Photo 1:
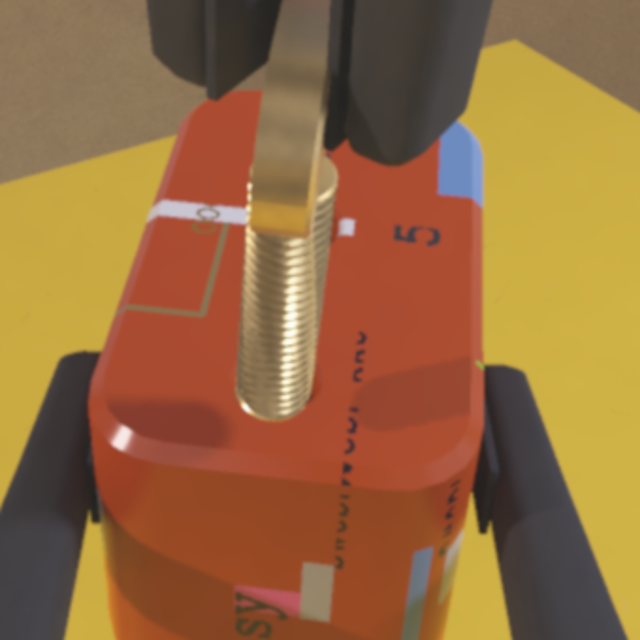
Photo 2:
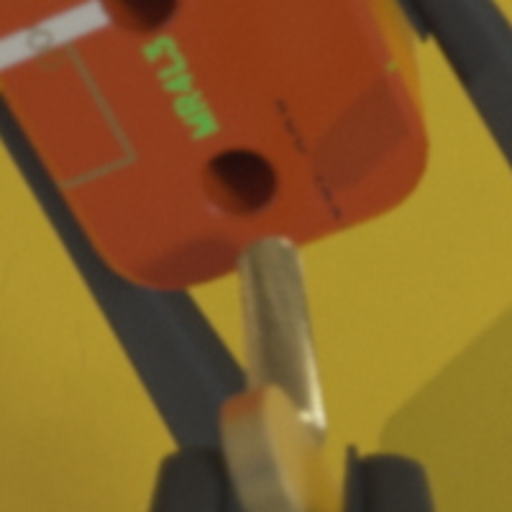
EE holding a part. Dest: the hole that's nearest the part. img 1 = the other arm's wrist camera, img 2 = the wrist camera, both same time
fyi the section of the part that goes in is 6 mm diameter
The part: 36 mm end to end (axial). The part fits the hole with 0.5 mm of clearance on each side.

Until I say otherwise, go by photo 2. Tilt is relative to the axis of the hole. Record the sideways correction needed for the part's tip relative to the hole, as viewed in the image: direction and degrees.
Right, 5°

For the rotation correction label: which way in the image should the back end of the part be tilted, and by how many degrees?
Left, 5°

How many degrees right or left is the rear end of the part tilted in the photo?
5° right.

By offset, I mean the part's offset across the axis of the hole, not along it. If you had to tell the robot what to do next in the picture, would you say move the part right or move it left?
I'd say move it left.

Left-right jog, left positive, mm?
3 mm

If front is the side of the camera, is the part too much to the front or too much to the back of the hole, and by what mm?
Too much to the back, 5 mm.

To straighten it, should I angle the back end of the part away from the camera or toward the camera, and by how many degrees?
Toward the camera, 3 degrees
